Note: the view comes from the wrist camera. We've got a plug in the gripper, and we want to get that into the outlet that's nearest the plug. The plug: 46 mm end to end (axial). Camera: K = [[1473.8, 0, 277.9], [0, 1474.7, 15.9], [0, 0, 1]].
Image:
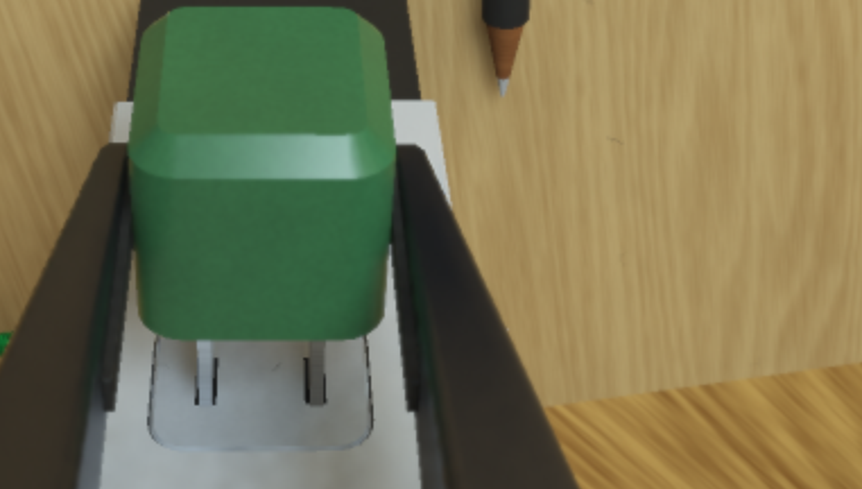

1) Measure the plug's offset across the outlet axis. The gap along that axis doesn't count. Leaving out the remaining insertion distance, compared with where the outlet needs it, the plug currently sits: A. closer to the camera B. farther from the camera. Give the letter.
A
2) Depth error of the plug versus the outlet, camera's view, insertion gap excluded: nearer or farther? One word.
nearer
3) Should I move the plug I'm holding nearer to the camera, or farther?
I should move it farther.
